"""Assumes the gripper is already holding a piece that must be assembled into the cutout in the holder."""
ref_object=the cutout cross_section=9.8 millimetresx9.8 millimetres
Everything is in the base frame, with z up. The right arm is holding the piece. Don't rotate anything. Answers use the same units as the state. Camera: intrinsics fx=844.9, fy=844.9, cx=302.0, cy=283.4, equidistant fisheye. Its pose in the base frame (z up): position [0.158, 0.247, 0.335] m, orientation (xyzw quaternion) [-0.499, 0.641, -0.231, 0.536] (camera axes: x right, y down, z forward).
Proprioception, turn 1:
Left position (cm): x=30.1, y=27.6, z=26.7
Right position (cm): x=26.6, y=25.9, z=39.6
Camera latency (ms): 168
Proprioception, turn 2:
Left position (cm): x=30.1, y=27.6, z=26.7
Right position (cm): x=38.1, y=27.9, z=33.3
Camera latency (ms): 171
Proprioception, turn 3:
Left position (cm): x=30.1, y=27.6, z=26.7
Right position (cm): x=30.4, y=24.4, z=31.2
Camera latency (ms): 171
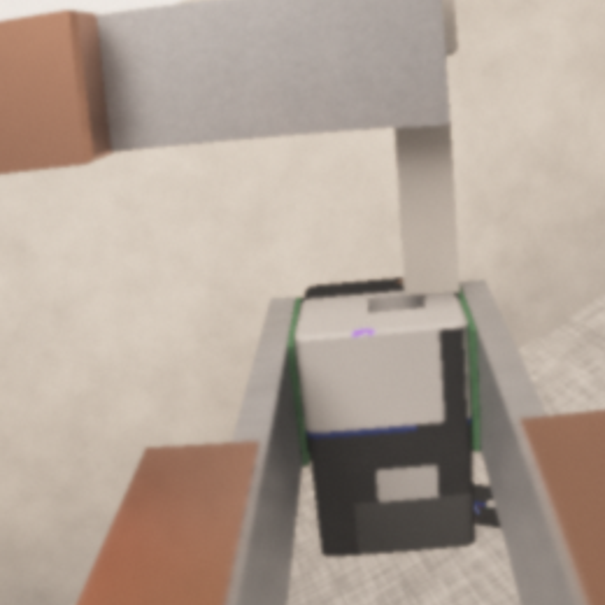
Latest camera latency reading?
171 ms
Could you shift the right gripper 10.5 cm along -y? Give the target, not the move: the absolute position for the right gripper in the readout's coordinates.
x=30.4, y=13.9, z=31.2
